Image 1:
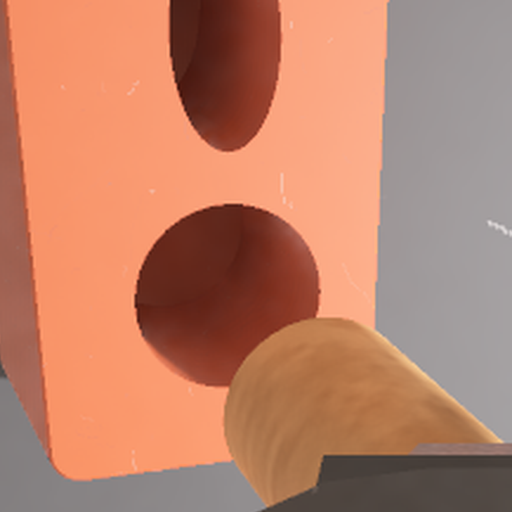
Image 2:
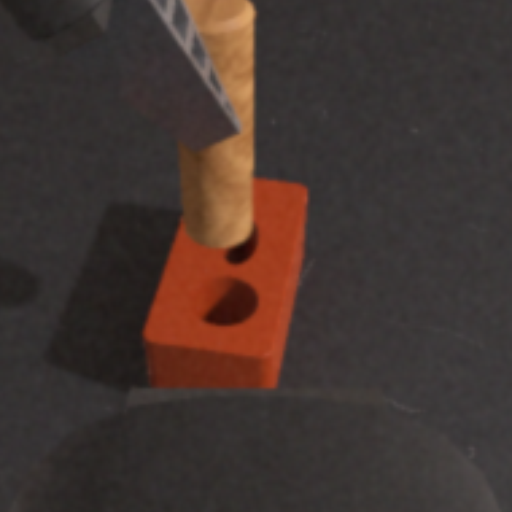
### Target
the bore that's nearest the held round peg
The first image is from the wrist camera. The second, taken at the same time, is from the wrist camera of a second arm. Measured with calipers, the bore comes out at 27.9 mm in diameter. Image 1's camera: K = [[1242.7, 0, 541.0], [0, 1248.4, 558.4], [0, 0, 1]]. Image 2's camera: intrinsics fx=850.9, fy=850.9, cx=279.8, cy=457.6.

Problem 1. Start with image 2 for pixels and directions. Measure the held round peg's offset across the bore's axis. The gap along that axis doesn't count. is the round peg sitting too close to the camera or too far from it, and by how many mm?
too close to the camera, 0.9 mm

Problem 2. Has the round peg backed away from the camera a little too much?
No
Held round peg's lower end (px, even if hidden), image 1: (313, 404)
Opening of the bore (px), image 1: (230, 298)
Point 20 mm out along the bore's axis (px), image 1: (277, 348)
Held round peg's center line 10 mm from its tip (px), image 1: (343, 437)
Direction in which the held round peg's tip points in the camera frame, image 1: [-0.50, -0.48, 0.72]
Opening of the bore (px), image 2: (224, 300)
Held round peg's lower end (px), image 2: (218, 229)
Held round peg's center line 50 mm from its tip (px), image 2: (214, 103)
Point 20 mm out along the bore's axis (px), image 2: (223, 262)
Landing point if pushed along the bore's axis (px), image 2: (220, 302)
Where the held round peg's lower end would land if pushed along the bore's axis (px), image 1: (223, 306)
